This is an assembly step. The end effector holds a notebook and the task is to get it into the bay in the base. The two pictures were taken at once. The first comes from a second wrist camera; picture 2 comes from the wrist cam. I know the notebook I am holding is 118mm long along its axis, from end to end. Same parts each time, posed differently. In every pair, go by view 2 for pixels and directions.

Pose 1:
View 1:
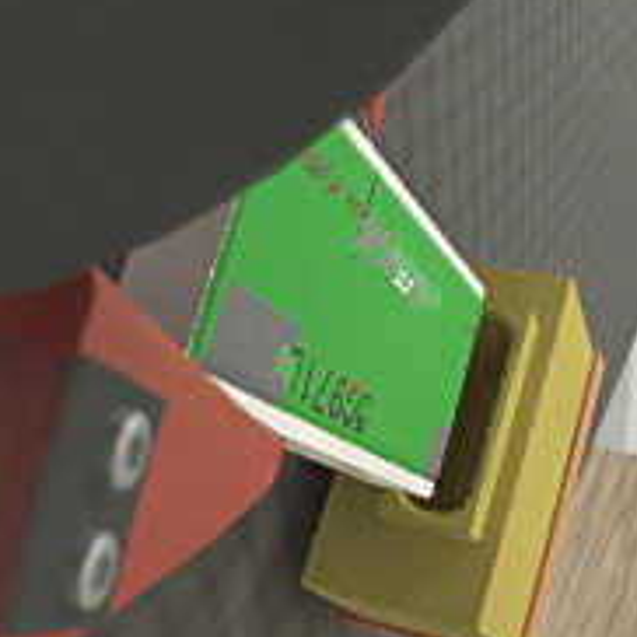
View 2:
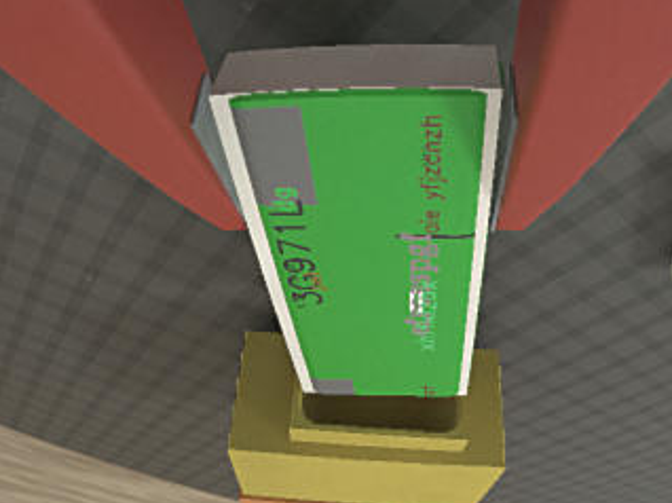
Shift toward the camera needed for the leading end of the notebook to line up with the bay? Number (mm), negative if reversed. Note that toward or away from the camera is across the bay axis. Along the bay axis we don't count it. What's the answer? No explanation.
+3.9
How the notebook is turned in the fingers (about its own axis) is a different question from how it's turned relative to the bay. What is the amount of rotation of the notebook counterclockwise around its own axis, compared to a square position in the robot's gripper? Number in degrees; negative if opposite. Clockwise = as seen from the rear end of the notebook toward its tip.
0
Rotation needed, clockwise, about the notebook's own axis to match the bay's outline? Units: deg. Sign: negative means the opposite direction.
-1
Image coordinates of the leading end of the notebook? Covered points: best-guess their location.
[387, 373]

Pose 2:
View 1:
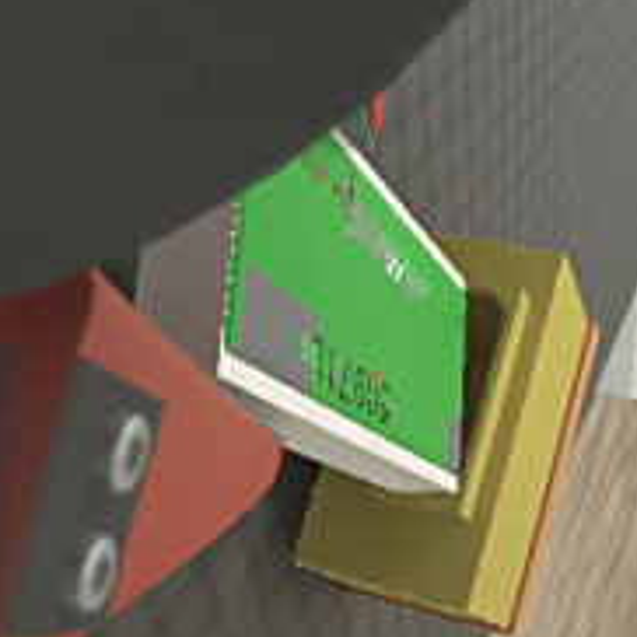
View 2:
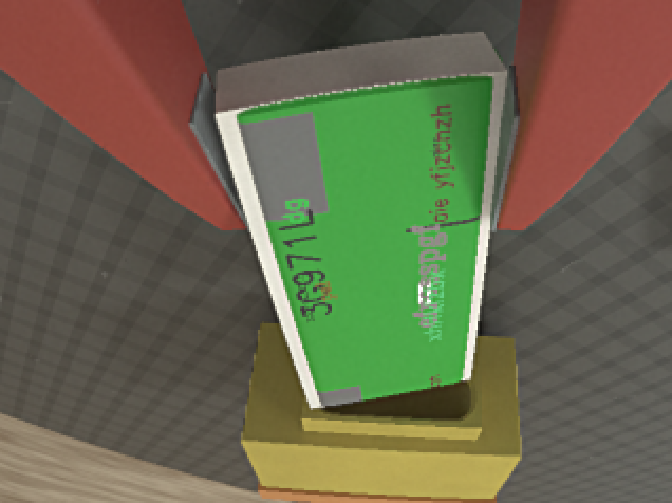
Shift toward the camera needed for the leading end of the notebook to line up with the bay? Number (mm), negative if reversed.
+0.9
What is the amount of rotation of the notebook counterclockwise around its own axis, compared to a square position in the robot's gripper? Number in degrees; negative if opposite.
+13
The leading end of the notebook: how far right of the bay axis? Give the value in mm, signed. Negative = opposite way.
-2.4
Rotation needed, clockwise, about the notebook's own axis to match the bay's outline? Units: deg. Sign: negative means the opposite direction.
+13
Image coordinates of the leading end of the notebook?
[388, 373]
